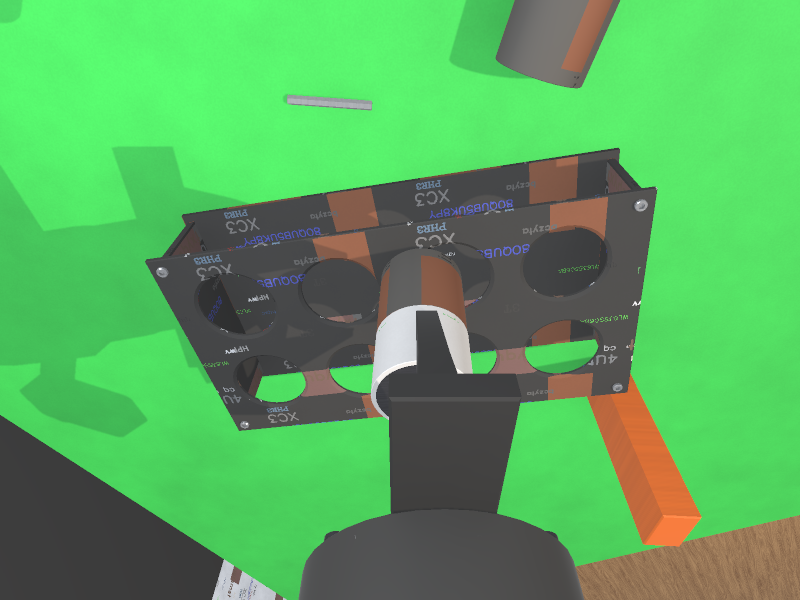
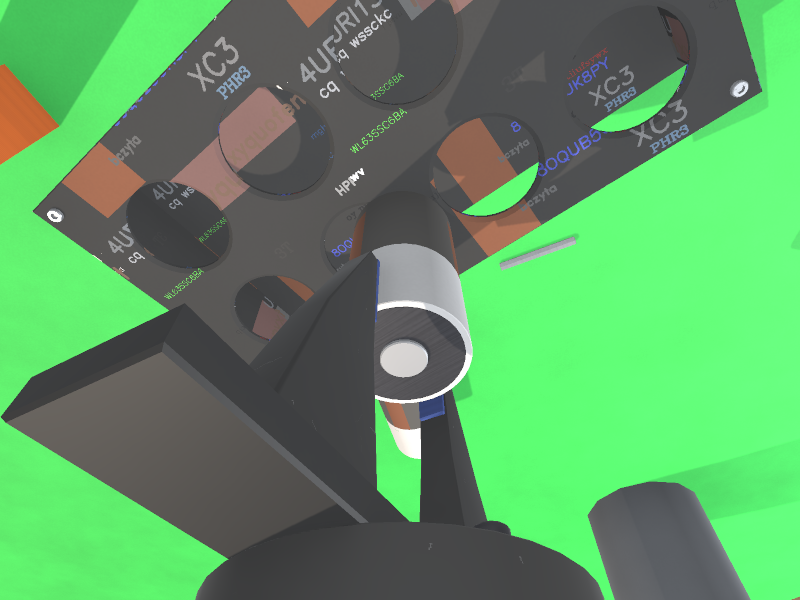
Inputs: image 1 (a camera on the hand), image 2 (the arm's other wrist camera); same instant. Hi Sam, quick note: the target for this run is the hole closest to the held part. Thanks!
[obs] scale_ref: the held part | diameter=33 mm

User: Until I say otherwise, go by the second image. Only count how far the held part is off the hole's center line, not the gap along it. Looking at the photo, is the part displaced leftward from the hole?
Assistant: No
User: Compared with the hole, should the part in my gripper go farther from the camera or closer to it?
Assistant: It should go farther from the camera.
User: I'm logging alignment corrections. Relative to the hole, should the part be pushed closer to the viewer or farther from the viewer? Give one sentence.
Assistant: It should be pushed farther from the viewer.
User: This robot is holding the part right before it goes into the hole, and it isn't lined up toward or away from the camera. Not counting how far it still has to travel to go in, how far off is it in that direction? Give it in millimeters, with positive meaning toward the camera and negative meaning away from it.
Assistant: +6.0 mm
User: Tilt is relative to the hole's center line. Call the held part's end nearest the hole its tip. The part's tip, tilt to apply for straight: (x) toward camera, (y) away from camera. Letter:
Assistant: x
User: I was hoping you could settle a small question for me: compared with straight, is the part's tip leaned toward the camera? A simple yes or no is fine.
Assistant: No
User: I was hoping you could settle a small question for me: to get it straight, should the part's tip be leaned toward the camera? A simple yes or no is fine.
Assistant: Yes
